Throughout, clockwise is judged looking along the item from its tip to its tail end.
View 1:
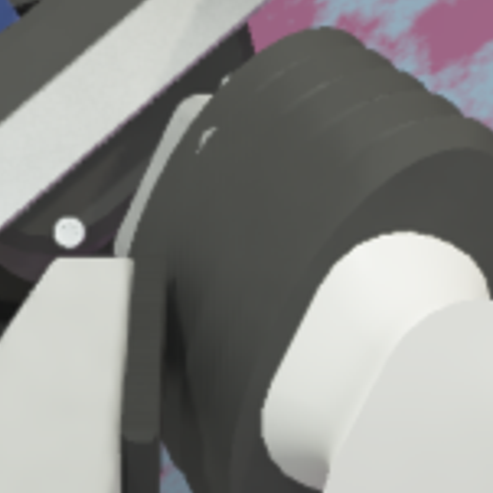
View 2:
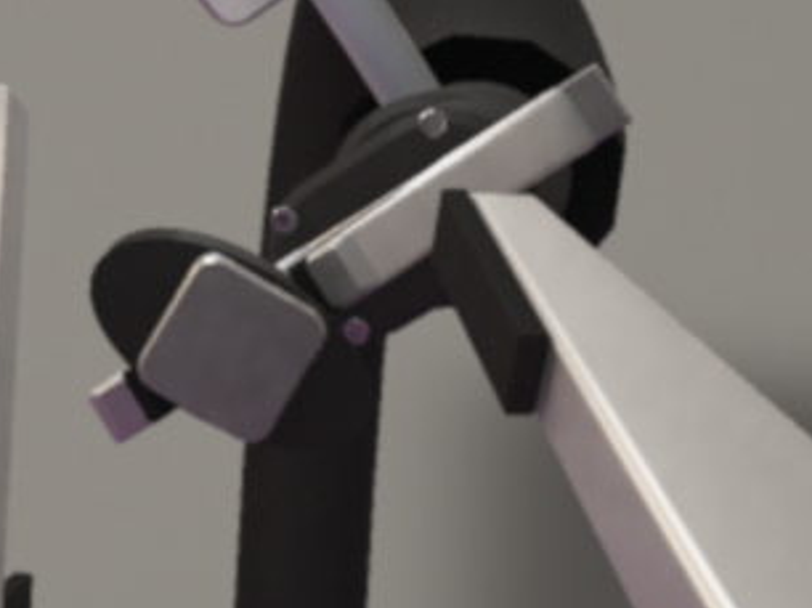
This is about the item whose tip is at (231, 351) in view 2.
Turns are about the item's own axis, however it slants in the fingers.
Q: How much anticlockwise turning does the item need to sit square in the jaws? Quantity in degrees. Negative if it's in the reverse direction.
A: -25
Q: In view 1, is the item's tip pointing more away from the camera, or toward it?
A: Away
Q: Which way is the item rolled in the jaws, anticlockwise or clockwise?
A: Anticlockwise
